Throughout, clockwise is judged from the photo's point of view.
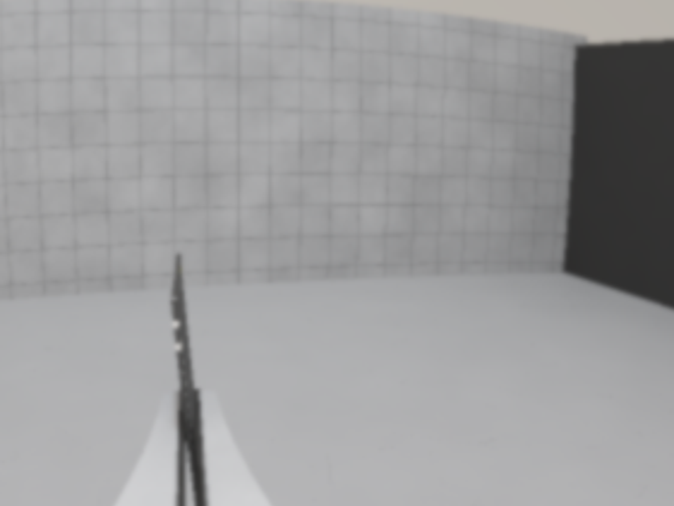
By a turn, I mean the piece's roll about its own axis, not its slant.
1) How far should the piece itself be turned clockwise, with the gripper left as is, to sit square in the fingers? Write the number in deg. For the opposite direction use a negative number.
5
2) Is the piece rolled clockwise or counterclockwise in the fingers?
counterclockwise
